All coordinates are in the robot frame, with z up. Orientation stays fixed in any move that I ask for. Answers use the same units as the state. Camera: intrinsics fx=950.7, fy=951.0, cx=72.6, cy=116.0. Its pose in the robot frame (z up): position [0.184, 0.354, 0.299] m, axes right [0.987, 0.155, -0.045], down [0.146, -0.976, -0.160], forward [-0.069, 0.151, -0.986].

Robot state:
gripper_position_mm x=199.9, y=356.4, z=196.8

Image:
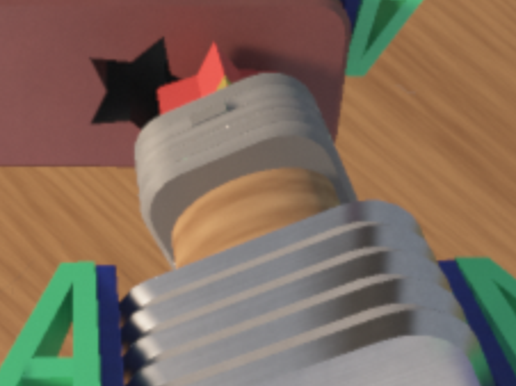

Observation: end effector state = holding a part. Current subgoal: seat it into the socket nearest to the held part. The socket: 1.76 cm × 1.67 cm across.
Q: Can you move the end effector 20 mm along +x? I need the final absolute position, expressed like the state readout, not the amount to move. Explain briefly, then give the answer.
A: Now at x=199.9, y=356.4, z=196.8
Move by x=20.0, y=0.0, z=0.0
x: 199.9 + 20.0 = 219.9
y: 356.4 + 0.0 = 356.4
z: 196.8 + 0.0 = 196.8
Answer: x=219.9, y=356.4, z=196.8

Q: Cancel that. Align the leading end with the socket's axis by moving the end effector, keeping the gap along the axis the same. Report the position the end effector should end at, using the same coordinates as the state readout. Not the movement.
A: x=189.0, y=354.9, z=197.0
